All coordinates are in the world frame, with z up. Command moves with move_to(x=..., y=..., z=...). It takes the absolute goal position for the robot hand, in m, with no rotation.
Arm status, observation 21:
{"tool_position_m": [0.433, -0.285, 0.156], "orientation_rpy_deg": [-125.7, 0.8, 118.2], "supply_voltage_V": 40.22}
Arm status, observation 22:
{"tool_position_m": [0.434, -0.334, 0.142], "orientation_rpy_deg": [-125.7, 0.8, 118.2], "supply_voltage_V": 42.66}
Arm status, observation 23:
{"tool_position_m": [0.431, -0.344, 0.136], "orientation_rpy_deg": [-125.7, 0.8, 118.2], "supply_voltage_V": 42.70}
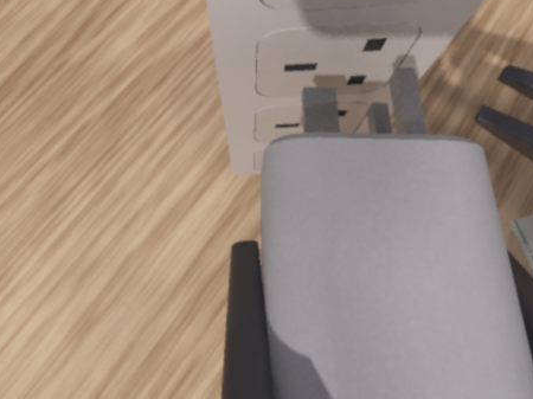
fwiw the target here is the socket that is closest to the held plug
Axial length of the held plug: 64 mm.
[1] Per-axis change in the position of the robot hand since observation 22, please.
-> [-0.003, -0.010, -0.006]
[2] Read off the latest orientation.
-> [-125.7, 0.8, 118.2]
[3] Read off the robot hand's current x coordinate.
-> 0.431 m
